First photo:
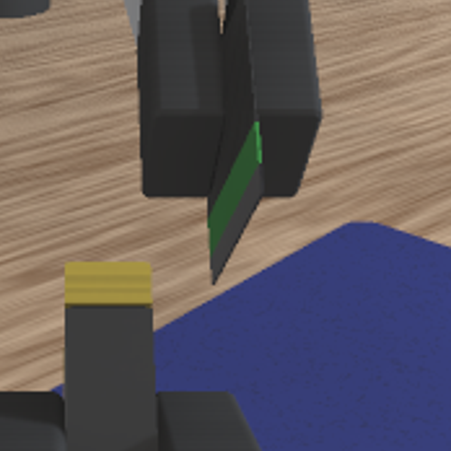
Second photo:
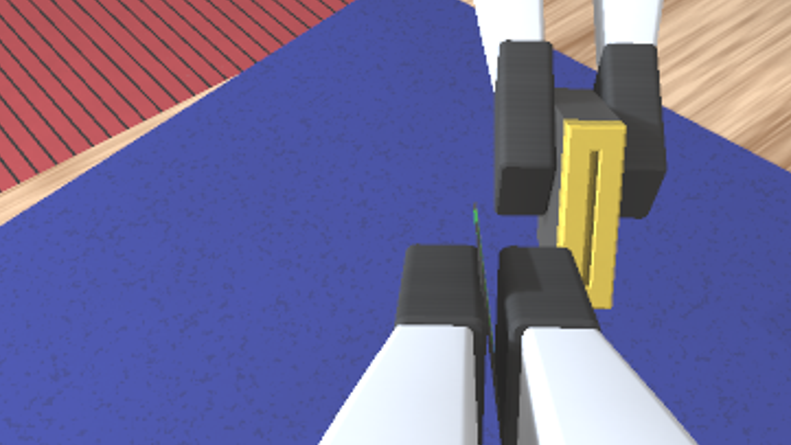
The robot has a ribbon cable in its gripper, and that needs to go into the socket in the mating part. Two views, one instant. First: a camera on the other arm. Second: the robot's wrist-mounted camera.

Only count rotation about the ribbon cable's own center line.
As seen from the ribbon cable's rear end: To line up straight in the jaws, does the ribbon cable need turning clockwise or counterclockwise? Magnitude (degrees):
clockwise, 9°
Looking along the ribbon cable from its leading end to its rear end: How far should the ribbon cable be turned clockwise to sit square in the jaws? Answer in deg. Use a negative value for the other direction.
-9
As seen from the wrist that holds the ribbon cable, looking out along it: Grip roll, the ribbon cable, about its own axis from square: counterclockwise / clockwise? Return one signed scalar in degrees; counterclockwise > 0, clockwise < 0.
9
